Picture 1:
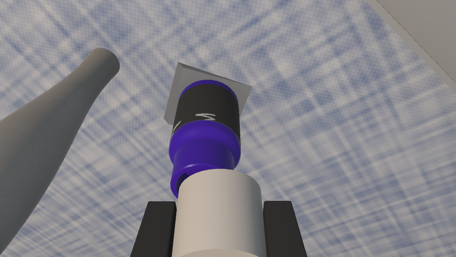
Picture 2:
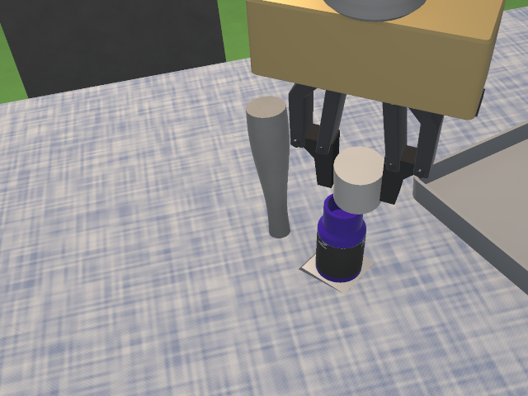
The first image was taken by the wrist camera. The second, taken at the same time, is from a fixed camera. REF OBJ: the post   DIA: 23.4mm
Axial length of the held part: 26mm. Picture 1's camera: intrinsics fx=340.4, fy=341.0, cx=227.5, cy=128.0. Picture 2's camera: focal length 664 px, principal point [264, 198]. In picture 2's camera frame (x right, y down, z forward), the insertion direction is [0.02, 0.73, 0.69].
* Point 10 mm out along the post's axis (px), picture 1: [200, 209]
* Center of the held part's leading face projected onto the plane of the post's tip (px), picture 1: [220, 179]
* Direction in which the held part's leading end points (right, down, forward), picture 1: [-0.01, -0.72, 0.69]
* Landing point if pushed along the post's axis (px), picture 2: [356, 203]
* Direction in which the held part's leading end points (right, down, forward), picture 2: [0.07, 0.62, 0.78]
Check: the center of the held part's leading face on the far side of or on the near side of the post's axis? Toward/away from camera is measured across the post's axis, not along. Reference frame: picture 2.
Far side
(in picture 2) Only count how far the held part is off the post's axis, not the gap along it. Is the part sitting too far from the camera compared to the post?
Yes
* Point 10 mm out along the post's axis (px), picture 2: [344, 192]
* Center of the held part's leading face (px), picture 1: [219, 193]
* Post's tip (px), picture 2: [343, 204]
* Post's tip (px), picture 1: [202, 187]
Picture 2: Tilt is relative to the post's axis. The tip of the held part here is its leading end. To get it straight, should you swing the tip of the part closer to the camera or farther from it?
closer
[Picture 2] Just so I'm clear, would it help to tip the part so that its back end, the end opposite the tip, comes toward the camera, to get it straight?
No
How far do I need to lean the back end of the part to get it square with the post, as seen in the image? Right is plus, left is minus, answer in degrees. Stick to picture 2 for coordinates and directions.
2°
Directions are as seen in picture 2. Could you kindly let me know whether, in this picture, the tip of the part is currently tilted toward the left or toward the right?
The tip is tilted toward the right.
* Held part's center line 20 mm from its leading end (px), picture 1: [219, 249]
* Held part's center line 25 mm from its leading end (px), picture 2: [359, 166]
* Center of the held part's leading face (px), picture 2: [357, 195]
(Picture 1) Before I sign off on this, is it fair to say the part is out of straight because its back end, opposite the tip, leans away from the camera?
Yes
